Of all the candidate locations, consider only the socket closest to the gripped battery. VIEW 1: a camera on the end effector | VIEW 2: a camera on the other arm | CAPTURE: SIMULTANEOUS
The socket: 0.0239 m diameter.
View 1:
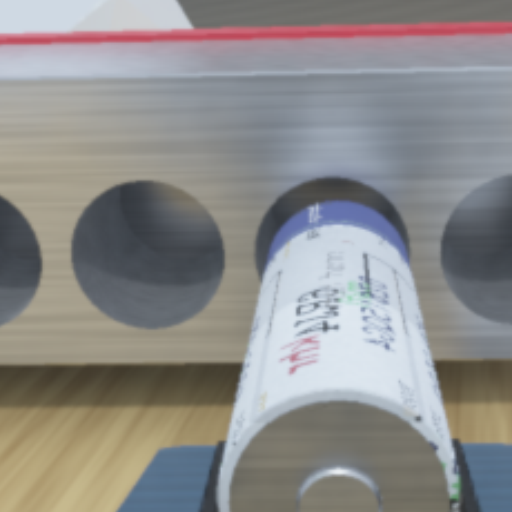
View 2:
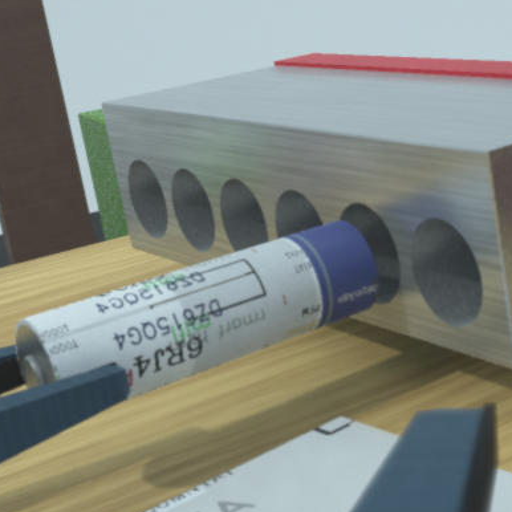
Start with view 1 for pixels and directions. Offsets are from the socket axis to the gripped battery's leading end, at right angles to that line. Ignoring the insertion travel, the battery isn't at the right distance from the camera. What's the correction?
Bring it closer to the camera.
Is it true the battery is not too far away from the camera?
No
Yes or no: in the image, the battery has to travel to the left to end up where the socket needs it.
Yes
